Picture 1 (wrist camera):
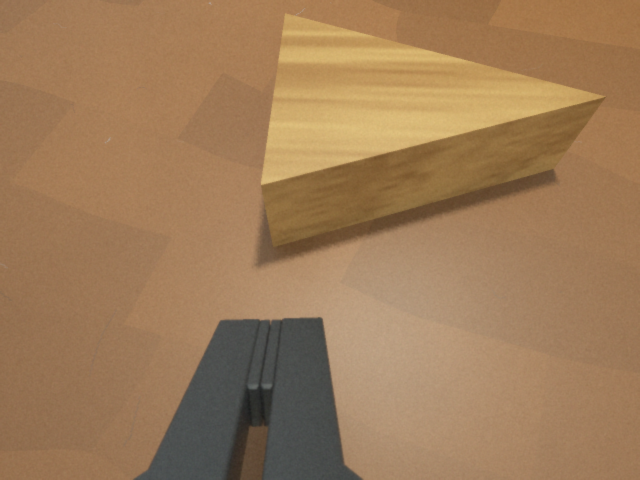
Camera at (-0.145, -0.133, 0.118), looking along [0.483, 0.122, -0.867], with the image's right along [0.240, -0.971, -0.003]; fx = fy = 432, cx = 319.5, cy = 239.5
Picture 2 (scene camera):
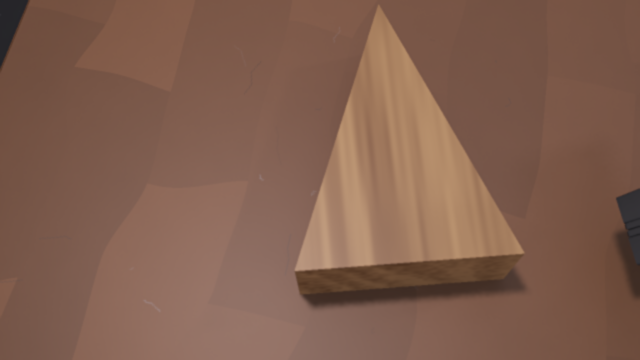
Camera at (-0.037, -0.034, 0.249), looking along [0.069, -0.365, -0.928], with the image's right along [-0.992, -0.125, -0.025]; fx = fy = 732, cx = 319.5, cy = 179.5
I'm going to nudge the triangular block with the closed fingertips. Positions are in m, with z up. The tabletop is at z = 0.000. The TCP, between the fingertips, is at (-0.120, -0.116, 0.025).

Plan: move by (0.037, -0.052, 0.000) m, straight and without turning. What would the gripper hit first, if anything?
Nothing

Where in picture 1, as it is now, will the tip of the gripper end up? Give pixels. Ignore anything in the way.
(518, 244)
